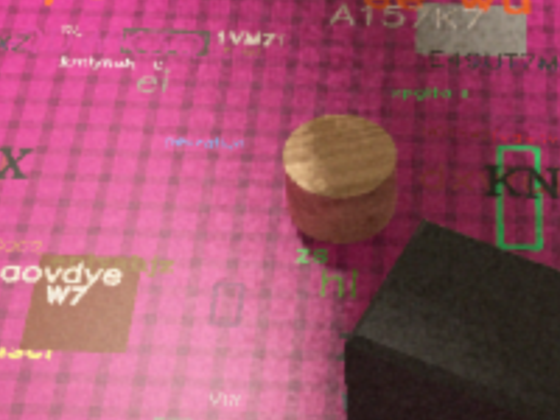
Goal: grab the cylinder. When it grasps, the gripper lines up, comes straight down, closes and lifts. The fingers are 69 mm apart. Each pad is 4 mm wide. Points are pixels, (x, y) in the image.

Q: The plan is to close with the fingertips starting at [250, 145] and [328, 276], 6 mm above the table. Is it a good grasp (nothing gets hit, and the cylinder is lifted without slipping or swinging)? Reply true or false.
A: false
